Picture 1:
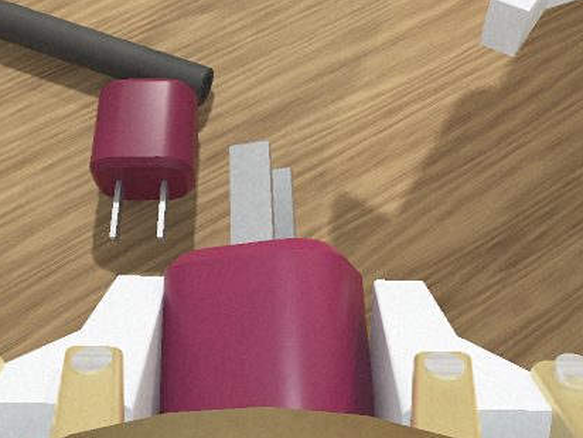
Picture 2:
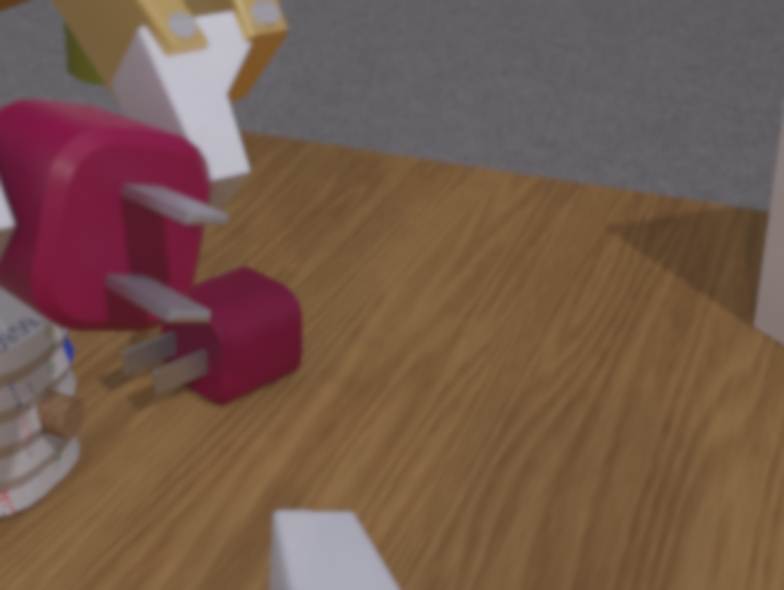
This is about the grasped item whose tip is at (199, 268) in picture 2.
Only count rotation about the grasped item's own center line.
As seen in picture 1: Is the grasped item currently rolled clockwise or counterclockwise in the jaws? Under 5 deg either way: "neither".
counterclockwise

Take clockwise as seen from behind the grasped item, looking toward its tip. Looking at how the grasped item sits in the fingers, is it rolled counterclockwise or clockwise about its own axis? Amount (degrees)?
counterclockwise, 17 deg

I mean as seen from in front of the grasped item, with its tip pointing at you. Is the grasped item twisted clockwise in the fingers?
yes
